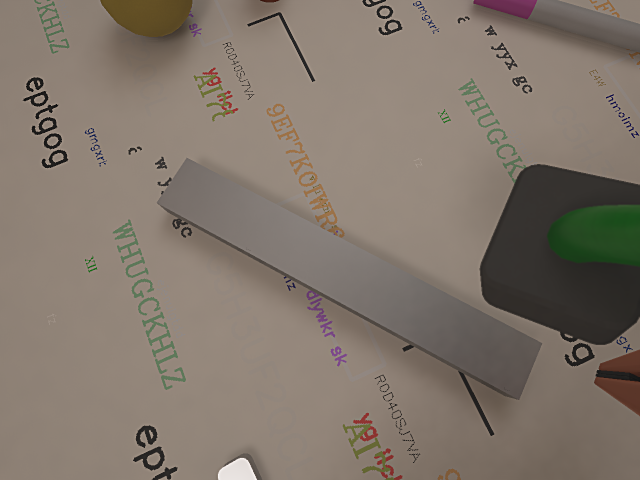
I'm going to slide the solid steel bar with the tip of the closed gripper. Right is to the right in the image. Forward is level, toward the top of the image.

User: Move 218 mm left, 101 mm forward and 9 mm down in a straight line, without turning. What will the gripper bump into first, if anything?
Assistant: Nothing
